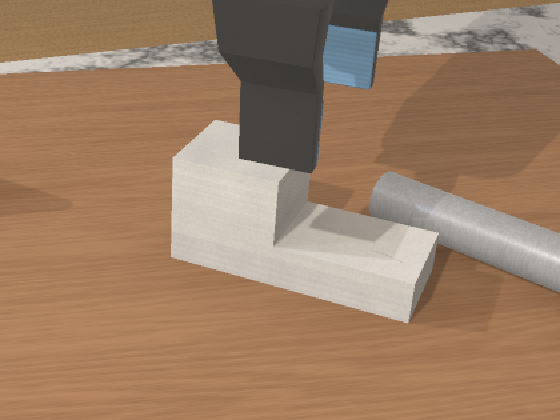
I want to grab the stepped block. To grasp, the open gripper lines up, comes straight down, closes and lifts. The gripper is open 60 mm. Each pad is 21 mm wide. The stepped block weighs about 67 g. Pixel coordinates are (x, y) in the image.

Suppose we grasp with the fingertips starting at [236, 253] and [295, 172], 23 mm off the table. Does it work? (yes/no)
yes
